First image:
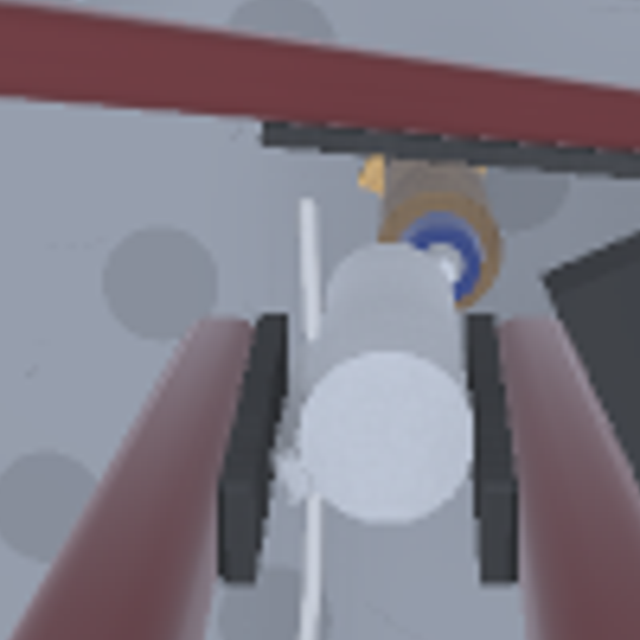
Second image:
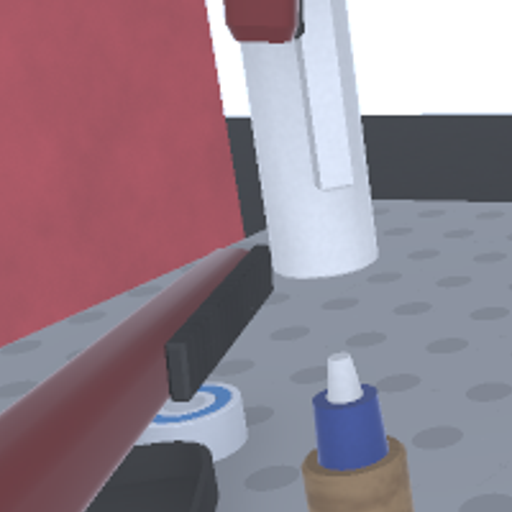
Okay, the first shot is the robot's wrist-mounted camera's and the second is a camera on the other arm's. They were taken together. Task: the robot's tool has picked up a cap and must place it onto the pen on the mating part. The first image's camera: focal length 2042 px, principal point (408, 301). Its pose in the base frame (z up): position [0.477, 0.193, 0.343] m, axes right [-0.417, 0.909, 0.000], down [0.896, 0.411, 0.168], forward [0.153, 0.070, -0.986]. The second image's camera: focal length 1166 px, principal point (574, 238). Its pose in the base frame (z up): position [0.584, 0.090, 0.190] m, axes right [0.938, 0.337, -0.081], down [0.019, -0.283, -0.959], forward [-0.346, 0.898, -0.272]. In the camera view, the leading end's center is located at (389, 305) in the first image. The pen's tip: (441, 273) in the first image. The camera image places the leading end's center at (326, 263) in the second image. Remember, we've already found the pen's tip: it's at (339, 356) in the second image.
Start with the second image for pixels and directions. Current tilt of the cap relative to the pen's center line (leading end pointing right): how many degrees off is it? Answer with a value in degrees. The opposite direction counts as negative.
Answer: 0
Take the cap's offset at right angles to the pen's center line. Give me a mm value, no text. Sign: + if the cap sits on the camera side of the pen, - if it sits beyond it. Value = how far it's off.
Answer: 5.3
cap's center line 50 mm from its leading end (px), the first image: (387, 430)
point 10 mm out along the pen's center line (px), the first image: (443, 289)
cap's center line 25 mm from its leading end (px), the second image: (297, 55)
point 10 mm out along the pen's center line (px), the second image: (328, 282)
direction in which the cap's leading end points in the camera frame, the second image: [0.07, 0.96, 0.27]
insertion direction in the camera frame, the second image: [0.08, 0.96, 0.27]
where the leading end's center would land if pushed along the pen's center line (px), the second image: (342, 370)
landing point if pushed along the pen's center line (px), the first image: (390, 282)
